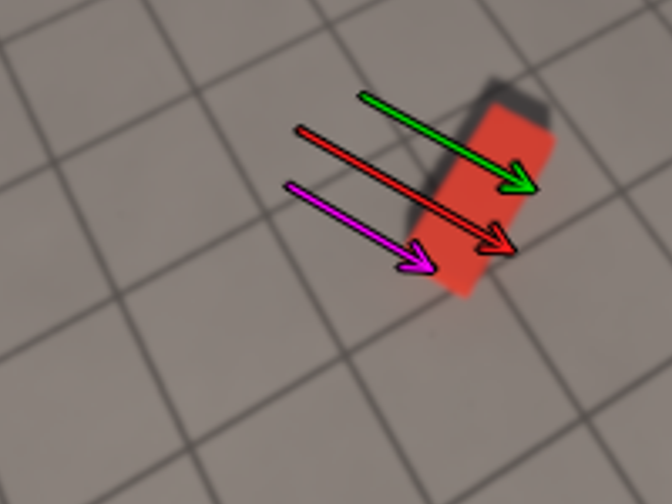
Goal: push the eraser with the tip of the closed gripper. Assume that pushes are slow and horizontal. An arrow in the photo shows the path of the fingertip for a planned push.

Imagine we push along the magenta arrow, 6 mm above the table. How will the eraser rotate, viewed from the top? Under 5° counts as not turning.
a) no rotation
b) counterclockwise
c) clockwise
b
